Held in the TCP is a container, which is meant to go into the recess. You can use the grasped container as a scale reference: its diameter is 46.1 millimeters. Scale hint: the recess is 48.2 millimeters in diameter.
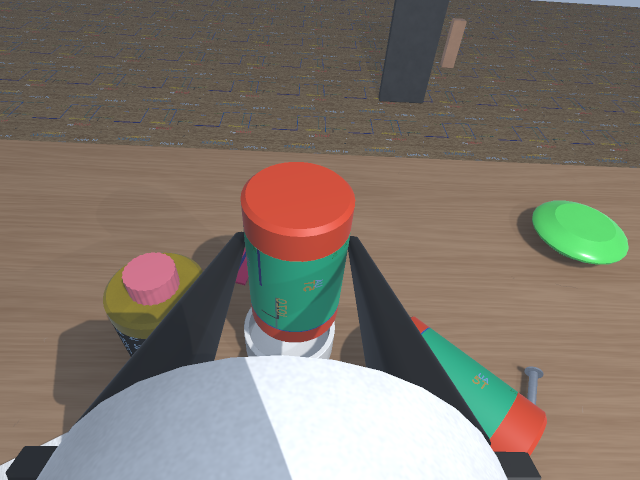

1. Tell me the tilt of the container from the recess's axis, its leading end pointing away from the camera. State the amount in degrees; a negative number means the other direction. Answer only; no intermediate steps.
0
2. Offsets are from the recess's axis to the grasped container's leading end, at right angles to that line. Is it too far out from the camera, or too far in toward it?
Too far in toward the camera, 5 mm.
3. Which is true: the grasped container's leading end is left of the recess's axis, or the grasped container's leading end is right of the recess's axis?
Right
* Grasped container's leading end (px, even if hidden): [295, 306]
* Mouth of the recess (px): [289, 324]
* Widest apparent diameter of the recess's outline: 81 px
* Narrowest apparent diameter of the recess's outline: 69 px
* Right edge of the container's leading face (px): [333, 306]
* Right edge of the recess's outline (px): [330, 324]
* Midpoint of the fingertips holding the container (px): [297, 237]
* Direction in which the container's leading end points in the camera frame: [-0.06, 0.70, 0.71]
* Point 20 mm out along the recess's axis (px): [289, 304]
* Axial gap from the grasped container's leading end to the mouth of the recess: 25 mm
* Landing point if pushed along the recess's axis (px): [294, 331]
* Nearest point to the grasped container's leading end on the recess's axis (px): [290, 299]
